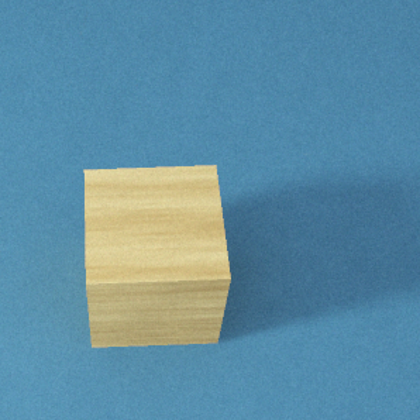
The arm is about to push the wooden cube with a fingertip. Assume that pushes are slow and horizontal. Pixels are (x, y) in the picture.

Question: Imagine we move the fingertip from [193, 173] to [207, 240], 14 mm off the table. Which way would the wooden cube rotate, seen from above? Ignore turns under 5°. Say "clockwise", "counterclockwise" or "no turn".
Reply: clockwise
